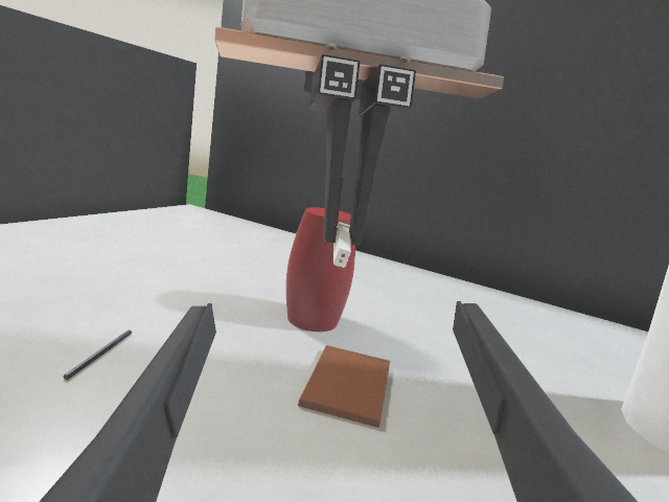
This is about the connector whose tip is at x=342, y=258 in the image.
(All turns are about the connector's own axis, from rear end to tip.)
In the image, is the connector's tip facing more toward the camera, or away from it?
toward
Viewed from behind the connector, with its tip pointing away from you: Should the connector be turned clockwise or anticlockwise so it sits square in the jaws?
clockwise
